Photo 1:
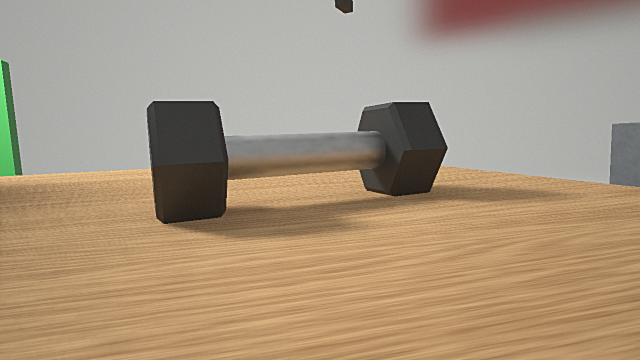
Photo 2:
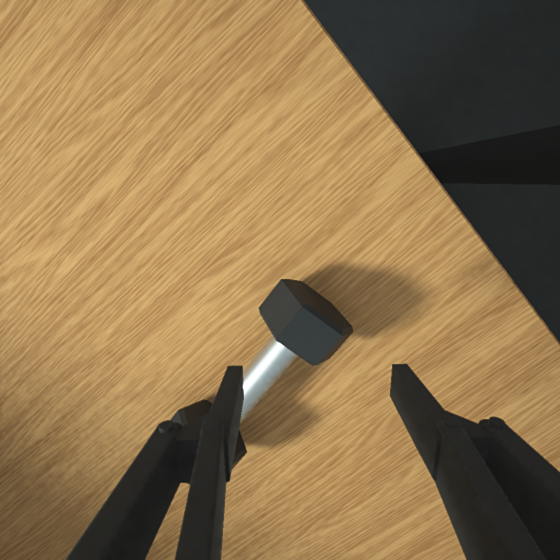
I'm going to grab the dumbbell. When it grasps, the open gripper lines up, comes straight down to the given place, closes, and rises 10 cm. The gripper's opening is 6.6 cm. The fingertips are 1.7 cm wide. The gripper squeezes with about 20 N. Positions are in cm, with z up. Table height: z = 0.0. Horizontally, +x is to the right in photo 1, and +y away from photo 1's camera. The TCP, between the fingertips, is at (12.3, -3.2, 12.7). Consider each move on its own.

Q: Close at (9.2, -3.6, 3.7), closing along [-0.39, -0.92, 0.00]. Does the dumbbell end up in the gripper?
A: No.

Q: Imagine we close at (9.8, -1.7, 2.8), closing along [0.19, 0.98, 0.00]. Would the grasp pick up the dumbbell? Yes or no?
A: No

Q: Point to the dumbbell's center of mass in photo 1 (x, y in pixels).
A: (303, 153)

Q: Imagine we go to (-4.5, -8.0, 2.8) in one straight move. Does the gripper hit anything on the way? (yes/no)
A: yes

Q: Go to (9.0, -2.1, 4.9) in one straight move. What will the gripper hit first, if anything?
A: The dumbbell
